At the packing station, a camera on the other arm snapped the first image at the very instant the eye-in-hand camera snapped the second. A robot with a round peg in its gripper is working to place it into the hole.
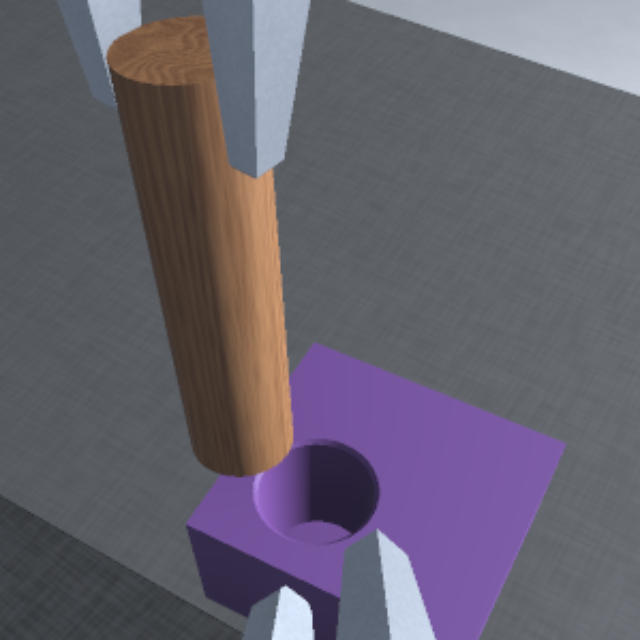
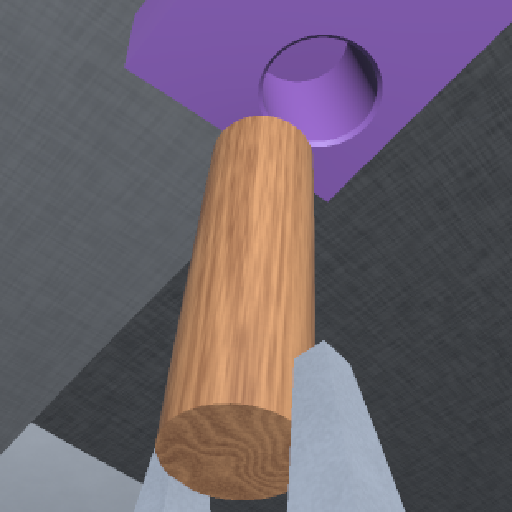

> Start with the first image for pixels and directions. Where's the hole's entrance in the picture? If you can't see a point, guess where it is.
[316, 489]
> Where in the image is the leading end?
[242, 438]
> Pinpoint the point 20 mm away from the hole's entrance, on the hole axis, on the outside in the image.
[316, 439]
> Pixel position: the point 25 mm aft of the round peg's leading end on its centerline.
[230, 356]
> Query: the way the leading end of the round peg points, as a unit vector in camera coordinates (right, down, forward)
[0.02, 0.62, 0.79]
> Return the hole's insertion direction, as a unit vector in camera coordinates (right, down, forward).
[-0.01, 0.51, 0.86]
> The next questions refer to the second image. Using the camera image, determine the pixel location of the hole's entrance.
[321, 92]
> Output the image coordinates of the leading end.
[262, 160]
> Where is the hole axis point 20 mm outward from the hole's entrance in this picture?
[335, 131]
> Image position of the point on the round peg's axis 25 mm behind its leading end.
[257, 219]
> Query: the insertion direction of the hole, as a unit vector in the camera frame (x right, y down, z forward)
[-0.07, -0.70, 0.72]
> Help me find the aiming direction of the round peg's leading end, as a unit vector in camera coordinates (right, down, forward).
[0.06, -0.70, 0.71]
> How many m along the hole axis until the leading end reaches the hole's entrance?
0.0054 m
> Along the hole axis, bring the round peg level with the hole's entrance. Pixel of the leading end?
[260, 149]
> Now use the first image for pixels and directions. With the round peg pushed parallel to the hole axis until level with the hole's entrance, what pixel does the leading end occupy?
[244, 451]
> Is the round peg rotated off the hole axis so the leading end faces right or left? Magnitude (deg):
1° right
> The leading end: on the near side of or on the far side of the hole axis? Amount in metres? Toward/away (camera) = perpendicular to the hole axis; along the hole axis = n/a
0.0123 m to the far side
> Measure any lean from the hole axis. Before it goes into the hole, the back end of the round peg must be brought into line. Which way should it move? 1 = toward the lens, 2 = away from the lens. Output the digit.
1
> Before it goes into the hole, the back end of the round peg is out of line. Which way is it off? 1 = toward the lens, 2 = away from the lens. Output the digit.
2
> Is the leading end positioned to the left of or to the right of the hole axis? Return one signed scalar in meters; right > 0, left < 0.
-0.0165
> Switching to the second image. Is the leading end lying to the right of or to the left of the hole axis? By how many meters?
0.0175 m left
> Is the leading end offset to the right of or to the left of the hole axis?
left
